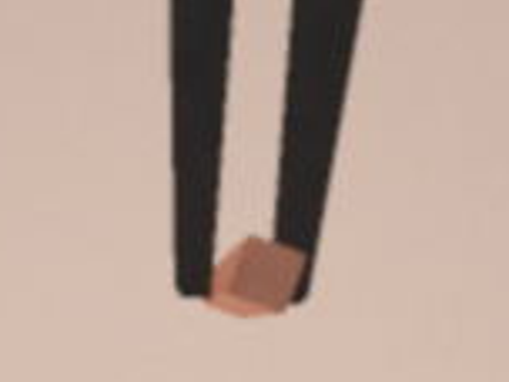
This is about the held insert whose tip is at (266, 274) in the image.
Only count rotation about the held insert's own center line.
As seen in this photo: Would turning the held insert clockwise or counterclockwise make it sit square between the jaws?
counterclockwise
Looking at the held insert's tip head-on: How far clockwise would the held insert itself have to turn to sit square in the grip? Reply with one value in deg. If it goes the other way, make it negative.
-15.7
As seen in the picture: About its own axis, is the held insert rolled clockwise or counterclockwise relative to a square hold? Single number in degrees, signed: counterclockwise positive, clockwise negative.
-15.7
